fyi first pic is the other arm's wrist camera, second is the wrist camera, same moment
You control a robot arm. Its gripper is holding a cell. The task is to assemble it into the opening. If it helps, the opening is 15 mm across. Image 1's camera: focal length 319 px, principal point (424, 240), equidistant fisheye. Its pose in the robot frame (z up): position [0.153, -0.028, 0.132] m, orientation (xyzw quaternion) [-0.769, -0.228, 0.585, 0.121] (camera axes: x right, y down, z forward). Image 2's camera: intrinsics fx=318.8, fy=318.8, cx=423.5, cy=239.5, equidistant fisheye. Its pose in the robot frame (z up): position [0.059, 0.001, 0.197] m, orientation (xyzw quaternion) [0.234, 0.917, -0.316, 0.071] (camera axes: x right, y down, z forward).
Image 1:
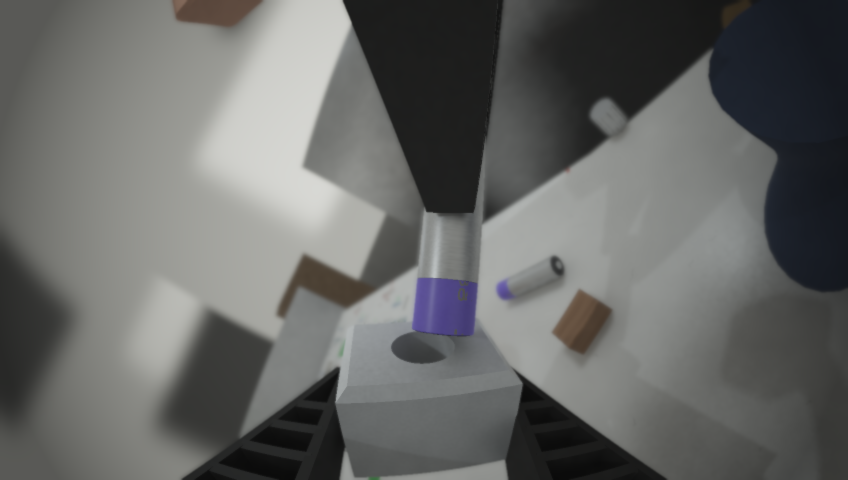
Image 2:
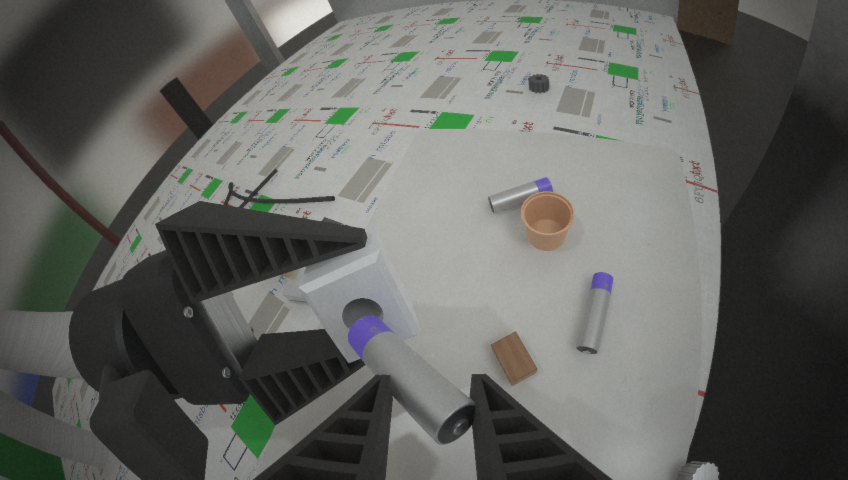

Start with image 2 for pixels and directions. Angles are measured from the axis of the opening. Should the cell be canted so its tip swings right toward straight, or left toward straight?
Right
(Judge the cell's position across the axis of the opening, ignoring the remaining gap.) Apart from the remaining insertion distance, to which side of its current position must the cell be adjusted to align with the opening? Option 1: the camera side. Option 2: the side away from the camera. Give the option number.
1
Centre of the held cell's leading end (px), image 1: (442, 332)
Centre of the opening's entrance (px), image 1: (422, 345)
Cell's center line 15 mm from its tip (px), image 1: (448, 268)
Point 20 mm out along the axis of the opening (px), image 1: (421, 265)
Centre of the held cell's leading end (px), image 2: (365, 332)
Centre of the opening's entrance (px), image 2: (362, 316)
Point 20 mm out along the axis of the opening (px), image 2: (364, 350)
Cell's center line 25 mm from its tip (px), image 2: (403, 372)
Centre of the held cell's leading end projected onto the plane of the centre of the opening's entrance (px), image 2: (365, 326)
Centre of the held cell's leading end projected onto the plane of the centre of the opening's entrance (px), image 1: (442, 346)
